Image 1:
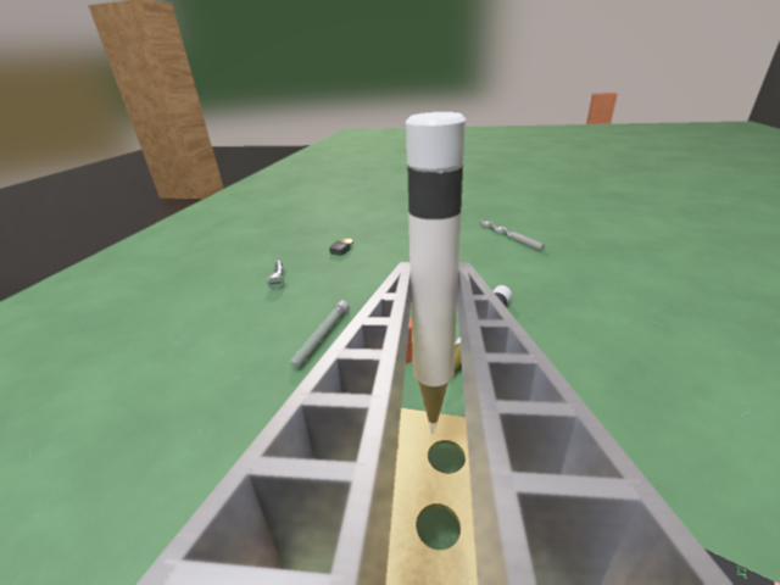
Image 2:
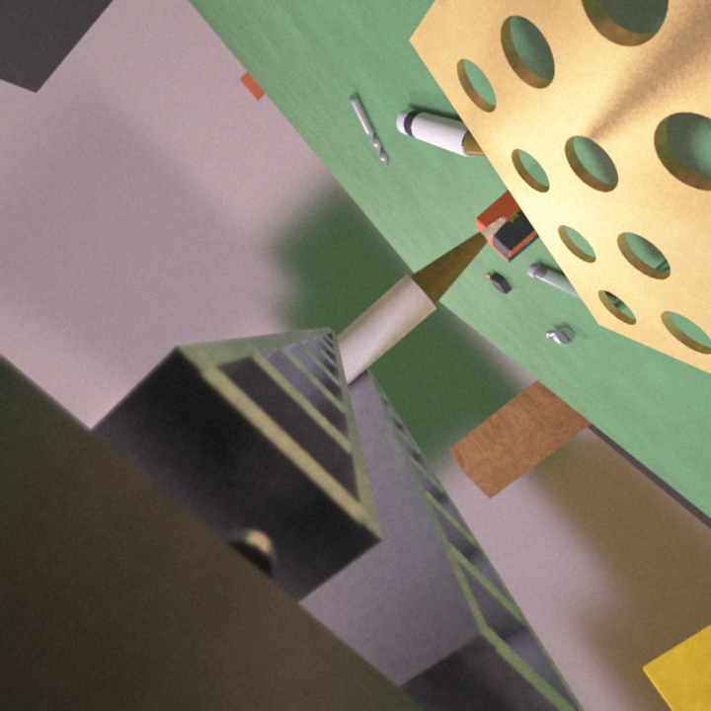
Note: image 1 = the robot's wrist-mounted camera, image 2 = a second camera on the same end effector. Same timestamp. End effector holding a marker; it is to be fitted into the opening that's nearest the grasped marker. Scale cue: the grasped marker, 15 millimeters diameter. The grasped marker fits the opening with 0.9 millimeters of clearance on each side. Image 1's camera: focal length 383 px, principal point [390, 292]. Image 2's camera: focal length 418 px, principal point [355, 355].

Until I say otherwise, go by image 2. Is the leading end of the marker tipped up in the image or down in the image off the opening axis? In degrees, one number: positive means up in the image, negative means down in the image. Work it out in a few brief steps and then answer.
Leading end at [504, 218]
50 mm back along its center line: [386, 322]
If it were straight, that would be at [386, 322]
The difference has a component of 0.0 px down in the image
At about 2.95 px/mm, that's 0.0 / 2.95 = 0.0 mm
Its rear end leans asin(0.0 / 50) = 0° that way
So: 0
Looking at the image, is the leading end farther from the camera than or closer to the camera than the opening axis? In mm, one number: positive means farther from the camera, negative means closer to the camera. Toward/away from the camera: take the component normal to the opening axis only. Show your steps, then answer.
Image 2: leading end at [504, 218], opening at [530, 171]
Image 1: leading end at [432, 432], opening at [446, 456]
Let g be the gap along the axis, d the offset away from image 2's camera, and s the offset downward in image 2
s ≈ 5.8 mm
In image 2 it looks 13.6 mm out along the axis: 0.93 g + 0.37 d - 0.01 s = 13.6
In image 1 it looks 8.4 mm out along the axis: 0.58 g + 0.79 d - 0.2 s = 8.4
Solving: g = 13.9 mm, d = 1.9 mm
So: 1.9
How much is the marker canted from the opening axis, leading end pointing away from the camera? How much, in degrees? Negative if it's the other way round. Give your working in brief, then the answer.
If it were straight, the marker would be seen about 73° from end-on
It's seen about 73° from end-on
Its rear end leans 73 - 73 = 0°
So: 0
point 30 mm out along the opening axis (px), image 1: [448, 408]
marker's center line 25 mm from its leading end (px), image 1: [433, 389]
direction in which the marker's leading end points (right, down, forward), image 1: [0.05, 0.85, 0.52]
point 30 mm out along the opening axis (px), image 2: [454, 238]
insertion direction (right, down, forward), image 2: [0.74, -0.65, -0.16]
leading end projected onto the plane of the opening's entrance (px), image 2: [540, 187]
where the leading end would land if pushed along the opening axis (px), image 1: [432, 454]
